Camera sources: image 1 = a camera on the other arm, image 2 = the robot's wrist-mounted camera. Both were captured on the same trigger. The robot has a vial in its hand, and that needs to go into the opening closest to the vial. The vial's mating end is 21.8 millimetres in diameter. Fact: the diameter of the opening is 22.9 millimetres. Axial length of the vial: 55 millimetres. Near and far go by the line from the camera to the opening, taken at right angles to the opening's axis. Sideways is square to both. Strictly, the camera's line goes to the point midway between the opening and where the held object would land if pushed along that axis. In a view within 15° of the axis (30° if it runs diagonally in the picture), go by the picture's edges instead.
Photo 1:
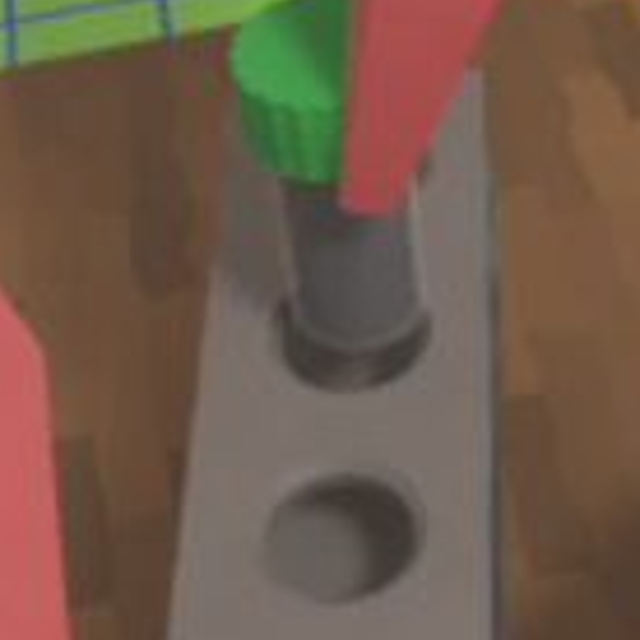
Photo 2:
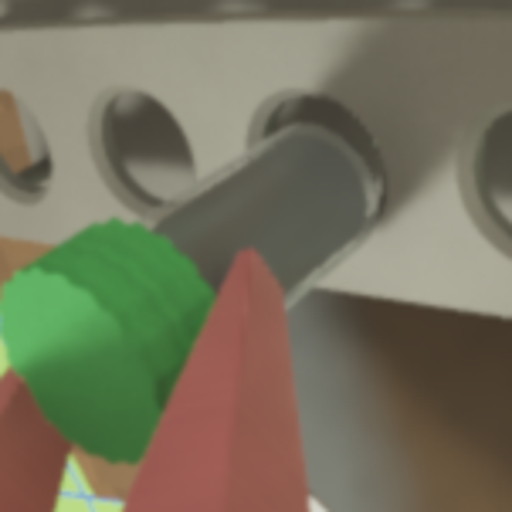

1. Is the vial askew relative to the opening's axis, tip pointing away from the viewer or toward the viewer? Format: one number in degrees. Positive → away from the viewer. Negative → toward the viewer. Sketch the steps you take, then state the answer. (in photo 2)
If it were straight, the vial would be seen about 43° from end-on
It's seen about 42° from end-on
Its tail end leans 43 - 42 = 1° toward the viewer, so its tip points away from the viewer
So: 1
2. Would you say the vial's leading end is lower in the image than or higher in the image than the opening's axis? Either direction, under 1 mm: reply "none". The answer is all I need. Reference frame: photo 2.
lower
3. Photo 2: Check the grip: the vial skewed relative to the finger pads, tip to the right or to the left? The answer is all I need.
right
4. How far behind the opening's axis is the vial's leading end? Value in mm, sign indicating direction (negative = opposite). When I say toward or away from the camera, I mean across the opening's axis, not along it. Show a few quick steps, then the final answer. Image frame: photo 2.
Photo 2: tip at (321, 187), opening at (313, 168)
Photo 1: tip at (360, 304), opening at (349, 330)
Let g be the gap along the axis, d the offset away from photo 2's camera, and s the offset downward in photo 2
s ≈ 3.2 mm
In photo 2 it looks 0.7 mm out along the axis: 0.68 g + 0.73 d - 0.01 s = 0.7
In photo 1 it looks 3.9 mm out along the axis: 0.65 g - 0.69 d + 0.3 s = 3.9
Solving: g = 2.8 mm, d = -1.6 mm
So: -1.6
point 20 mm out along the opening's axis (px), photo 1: (338, 246)
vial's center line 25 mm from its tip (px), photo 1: (345, 195)
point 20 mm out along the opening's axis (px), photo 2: (235, 222)
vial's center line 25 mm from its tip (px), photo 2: (222, 259)
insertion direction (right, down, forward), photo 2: [0.46, -0.46, 0.76]
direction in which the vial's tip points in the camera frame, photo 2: [0.45, -0.46, 0.77]
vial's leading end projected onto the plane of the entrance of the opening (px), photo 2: (331, 180)
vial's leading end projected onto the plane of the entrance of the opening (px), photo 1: (361, 315)
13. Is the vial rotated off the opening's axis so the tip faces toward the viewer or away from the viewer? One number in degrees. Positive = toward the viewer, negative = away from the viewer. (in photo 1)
1
